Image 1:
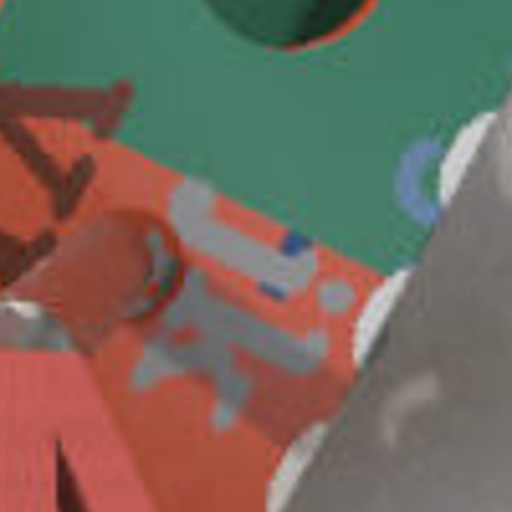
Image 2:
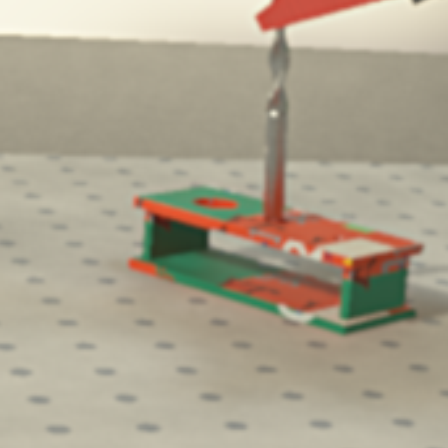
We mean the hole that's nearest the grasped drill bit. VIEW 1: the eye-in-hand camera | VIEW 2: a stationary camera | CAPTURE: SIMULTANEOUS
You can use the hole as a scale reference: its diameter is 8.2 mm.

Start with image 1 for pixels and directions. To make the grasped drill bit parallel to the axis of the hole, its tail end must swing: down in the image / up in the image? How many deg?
0.3 degrees up
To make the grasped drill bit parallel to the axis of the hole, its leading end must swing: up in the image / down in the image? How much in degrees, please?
0.3 degrees down
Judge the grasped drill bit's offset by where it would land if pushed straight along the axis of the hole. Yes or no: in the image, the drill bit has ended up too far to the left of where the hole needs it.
Yes
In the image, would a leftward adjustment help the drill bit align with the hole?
No
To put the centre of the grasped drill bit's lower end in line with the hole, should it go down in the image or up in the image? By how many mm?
0.5 mm down
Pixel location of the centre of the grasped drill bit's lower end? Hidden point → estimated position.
[109, 262]
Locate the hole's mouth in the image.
[128, 266]
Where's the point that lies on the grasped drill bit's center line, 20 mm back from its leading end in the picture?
[61, 312]
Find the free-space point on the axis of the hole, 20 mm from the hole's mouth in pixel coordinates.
[172, 316]
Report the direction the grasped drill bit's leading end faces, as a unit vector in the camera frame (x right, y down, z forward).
[0.23, -0.19, 0.95]
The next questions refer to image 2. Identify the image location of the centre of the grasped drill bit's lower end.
[273, 216]
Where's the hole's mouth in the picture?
[276, 220]
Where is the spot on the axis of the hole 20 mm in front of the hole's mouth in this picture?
[282, 154]
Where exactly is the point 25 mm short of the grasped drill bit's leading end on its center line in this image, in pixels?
[276, 140]
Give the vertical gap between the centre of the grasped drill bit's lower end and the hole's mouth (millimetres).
1.5
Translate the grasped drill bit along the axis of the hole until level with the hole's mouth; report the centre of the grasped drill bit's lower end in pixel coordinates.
[273, 221]
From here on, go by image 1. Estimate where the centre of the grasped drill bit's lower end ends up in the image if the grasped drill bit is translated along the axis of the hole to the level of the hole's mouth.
[106, 259]
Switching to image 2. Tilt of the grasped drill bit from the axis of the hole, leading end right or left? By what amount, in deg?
3.0 degrees right
